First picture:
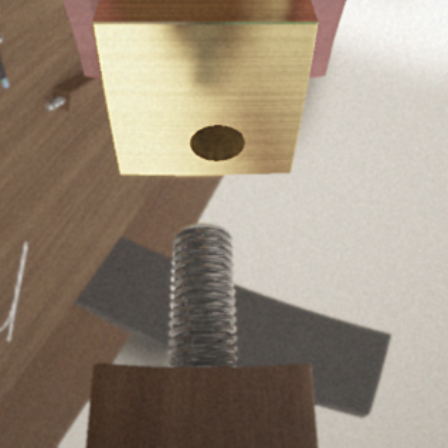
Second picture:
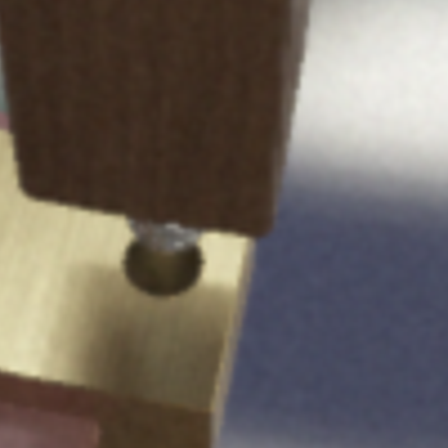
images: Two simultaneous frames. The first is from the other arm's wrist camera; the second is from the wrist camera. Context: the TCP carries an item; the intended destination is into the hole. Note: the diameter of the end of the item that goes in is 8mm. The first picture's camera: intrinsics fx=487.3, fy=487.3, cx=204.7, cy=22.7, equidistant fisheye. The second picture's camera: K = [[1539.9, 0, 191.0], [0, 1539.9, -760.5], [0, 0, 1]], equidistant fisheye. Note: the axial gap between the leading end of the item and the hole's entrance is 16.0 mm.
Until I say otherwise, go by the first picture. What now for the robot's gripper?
Shift the item 0.22 cm to the right and 0.10 cm toward the viewer. Then push it straight in.
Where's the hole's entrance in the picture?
(217, 143)
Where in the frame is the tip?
(203, 236)
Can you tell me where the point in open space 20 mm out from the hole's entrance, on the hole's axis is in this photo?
(219, 259)
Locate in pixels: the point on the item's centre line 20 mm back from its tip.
(202, 380)
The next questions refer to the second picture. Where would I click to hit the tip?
(168, 218)
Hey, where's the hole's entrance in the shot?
(163, 261)
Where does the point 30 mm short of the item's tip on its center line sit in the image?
(166, 63)
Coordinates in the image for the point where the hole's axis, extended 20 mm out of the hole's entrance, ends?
(161, 179)
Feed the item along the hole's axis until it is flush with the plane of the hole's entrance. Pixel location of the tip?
(169, 280)
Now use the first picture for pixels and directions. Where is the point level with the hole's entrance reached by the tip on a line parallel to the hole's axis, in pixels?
(203, 148)
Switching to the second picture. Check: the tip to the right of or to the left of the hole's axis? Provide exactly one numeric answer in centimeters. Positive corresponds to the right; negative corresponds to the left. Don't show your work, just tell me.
0.05
